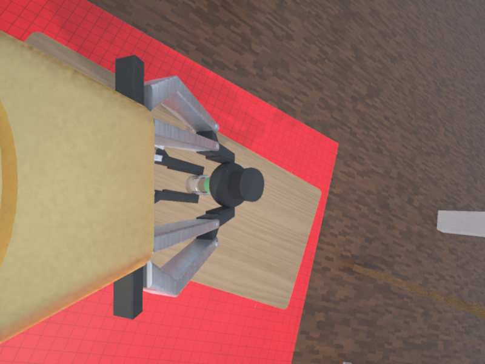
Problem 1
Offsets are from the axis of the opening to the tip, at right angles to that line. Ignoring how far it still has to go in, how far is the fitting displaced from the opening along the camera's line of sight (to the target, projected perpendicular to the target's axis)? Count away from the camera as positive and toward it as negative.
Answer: -2.9 mm
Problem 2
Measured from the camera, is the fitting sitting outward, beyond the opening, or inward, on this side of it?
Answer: Inward
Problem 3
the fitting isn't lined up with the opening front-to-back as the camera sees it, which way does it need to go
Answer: back, away from the camera
